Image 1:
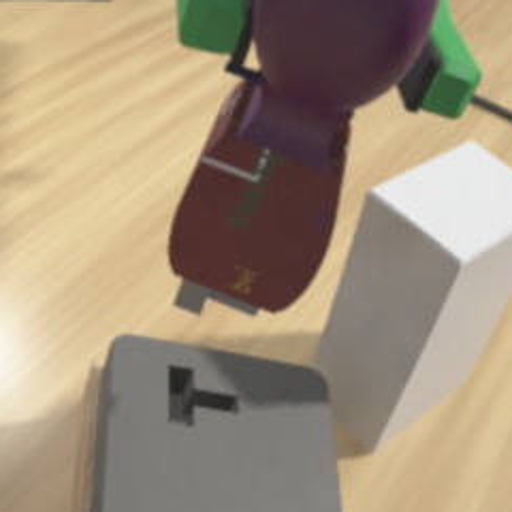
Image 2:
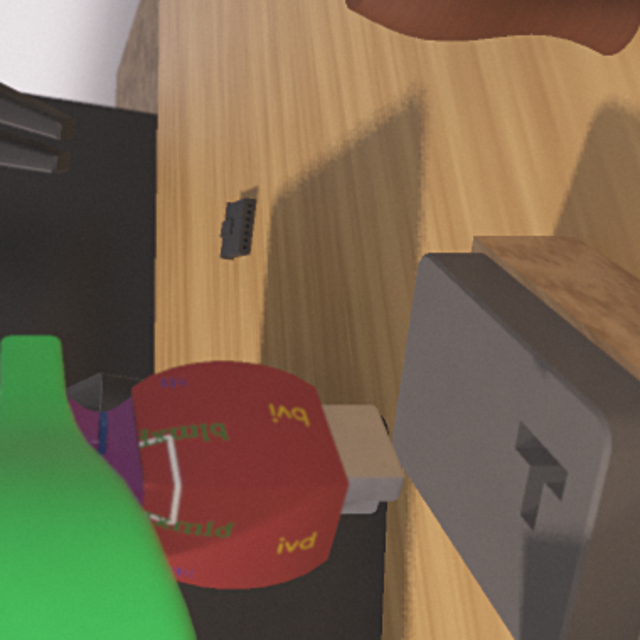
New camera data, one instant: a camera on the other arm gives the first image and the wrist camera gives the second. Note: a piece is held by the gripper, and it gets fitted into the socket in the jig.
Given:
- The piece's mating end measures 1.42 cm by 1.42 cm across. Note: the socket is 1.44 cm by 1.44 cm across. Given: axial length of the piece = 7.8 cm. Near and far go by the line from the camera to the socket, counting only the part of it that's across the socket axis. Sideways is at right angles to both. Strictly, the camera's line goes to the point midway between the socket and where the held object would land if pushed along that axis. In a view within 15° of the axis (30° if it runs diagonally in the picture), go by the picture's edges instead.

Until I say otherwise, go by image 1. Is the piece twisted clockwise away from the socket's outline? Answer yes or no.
Yes

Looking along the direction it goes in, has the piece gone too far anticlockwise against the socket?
No

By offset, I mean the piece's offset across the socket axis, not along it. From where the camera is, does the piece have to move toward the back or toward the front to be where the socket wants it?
front

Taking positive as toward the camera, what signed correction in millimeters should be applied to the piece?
+1.4 mm
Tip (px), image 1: [219, 295]
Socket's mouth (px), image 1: [203, 398]
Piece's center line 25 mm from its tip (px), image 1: [265, 187]
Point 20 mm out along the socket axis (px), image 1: [234, 333]
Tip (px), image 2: [381, 471]
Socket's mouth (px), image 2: [534, 484]
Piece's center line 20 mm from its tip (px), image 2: [249, 471]
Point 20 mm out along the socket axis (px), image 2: [406, 484]
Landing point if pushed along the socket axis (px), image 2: [549, 471]
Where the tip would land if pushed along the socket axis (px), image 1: [182, 383]
